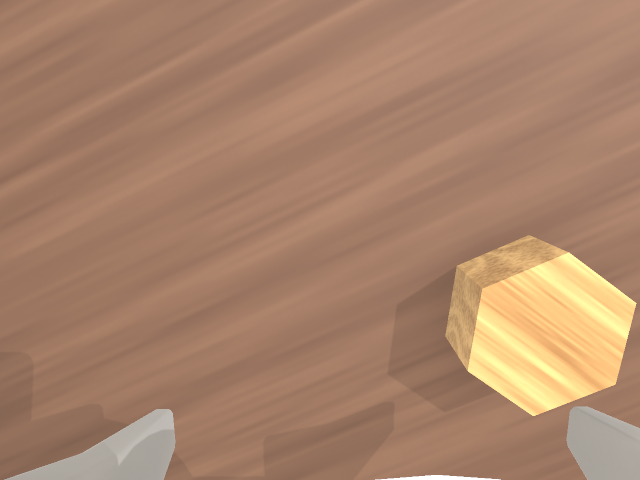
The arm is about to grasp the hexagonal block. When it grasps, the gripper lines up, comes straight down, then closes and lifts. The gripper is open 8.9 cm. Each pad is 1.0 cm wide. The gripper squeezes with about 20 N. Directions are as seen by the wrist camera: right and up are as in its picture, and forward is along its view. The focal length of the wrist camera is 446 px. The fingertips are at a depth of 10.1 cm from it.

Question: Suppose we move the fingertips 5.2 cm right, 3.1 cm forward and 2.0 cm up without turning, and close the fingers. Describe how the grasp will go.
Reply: It's held firmly, and lifts cleanly.
